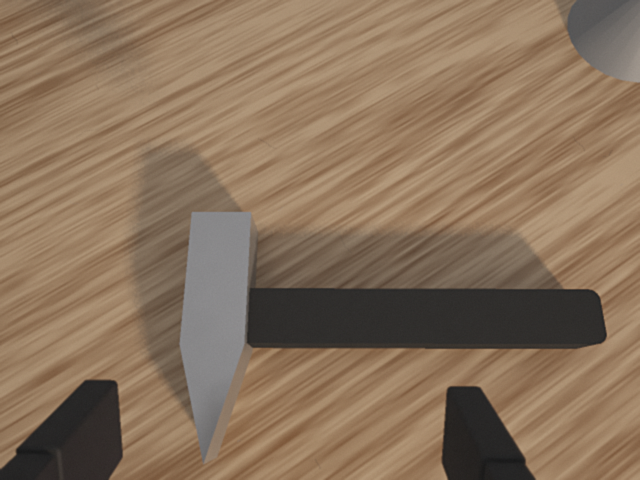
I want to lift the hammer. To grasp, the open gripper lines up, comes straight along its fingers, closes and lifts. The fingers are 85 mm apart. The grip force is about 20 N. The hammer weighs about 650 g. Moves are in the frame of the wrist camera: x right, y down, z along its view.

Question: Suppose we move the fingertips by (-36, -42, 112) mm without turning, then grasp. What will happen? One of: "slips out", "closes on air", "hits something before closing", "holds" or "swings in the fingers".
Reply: holds

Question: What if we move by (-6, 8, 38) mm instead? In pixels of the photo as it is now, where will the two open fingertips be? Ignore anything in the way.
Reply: (149, 401) and (397, 406)
